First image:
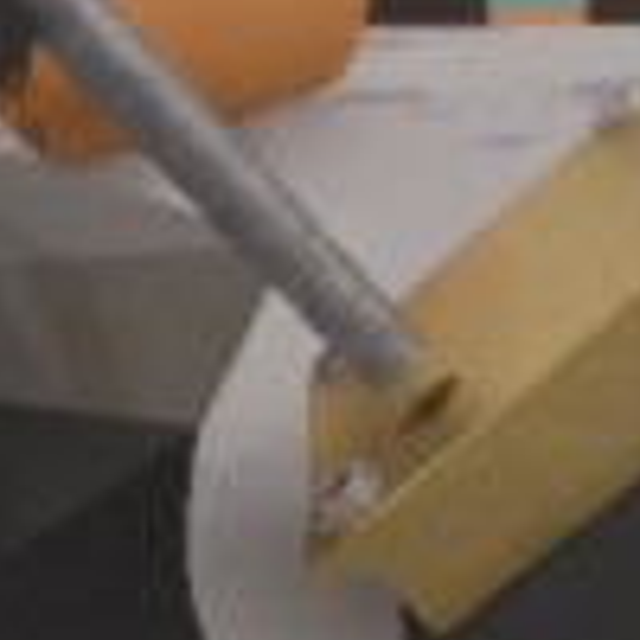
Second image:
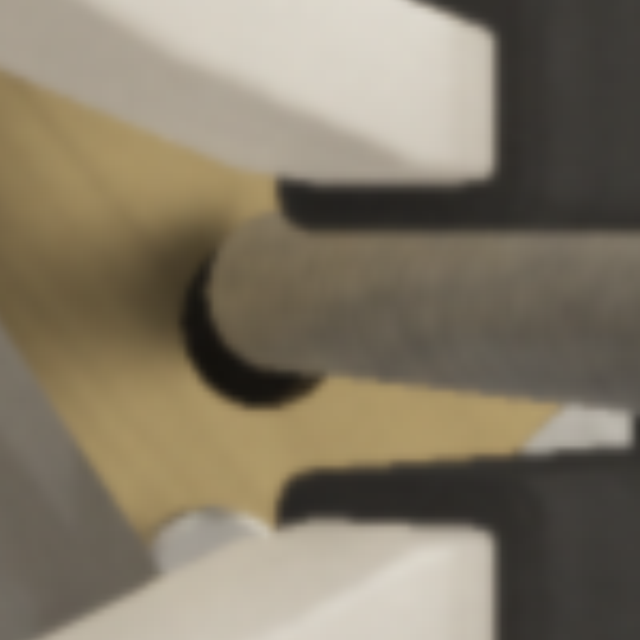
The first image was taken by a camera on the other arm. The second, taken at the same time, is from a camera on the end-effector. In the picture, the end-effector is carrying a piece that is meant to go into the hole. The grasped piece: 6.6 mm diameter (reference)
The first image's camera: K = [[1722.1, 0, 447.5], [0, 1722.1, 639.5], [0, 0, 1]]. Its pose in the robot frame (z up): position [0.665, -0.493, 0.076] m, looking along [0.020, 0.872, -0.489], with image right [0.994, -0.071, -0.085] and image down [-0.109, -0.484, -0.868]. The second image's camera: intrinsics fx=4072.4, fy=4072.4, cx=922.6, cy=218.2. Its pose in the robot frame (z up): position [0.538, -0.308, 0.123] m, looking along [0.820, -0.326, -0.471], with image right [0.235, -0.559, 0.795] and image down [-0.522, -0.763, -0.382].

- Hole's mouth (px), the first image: (427, 406)
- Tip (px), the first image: (399, 365)
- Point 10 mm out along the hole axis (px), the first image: (349, 324)
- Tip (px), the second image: (284, 289)
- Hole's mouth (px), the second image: (264, 321)
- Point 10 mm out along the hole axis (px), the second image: (356, 327)
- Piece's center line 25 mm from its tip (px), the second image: (560, 312)
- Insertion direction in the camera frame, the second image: [-0.50, 0.00, 0.86]
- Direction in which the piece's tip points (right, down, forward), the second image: [-0.53, -0.02, 0.85]
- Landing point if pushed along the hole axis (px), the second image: (249, 288)
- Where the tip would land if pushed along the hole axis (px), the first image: (429, 397)
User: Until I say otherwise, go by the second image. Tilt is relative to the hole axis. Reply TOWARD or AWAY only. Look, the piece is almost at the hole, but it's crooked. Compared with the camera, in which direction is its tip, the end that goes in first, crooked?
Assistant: TOWARD
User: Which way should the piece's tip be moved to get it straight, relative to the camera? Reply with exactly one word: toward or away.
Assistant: away
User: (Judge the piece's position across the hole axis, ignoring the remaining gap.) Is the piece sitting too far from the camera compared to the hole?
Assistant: No
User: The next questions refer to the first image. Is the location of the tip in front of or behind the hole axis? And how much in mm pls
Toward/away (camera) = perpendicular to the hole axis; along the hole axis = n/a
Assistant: Behind, 1.4 mm
